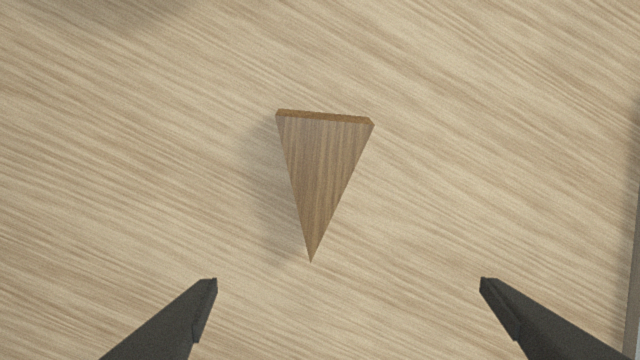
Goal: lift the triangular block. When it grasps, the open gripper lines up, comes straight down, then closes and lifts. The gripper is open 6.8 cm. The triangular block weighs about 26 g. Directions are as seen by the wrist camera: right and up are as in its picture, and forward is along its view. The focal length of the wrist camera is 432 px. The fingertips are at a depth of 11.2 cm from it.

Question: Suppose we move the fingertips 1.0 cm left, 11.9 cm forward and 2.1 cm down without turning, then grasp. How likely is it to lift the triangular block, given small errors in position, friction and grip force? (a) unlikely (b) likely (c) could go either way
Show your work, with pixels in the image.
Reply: Open fingertips: [251, 270] and [378, 269]
Their height above the table: 1.6 cm
Way in: clear.
Between the pads: nothing. They close 0.6 cm to the side of it.
Answer: a
